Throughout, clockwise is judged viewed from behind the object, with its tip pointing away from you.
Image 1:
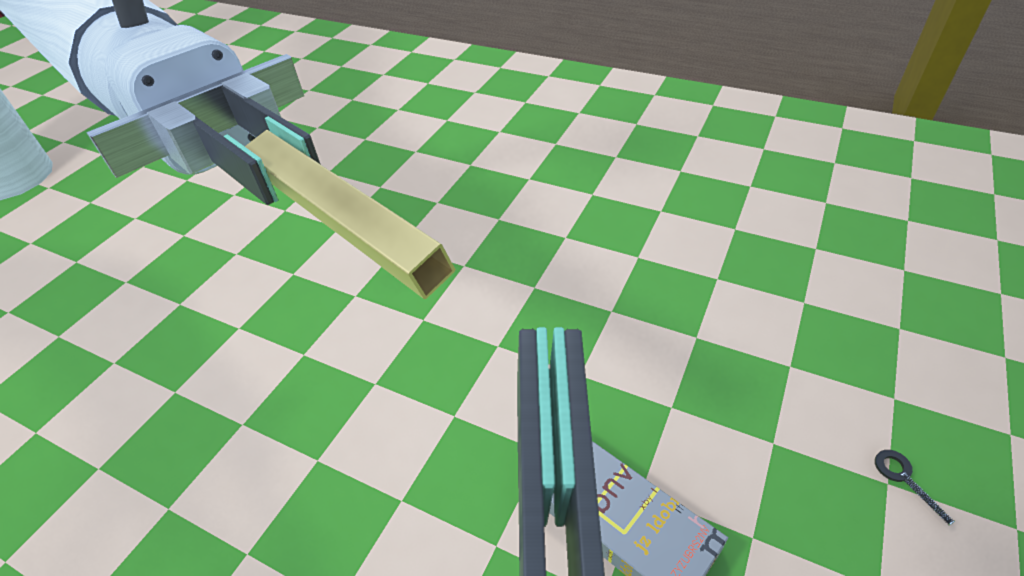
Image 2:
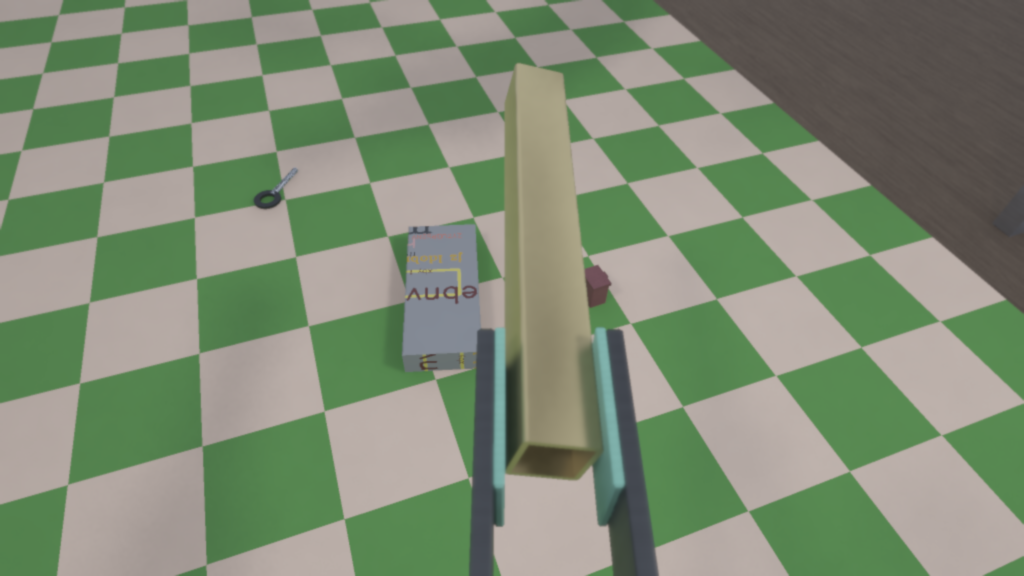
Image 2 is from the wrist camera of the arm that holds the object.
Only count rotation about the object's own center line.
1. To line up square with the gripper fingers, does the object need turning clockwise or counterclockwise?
Counterclockwise
